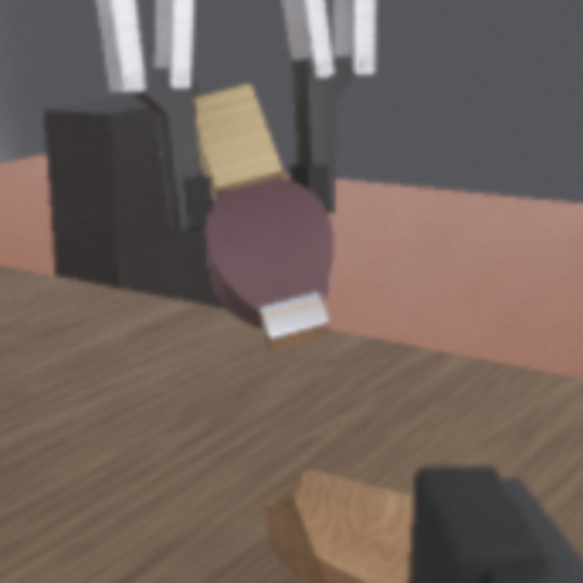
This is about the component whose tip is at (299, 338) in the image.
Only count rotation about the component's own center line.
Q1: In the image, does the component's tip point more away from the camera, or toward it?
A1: Toward
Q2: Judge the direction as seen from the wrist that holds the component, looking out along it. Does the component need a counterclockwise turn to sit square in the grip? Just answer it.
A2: Yes
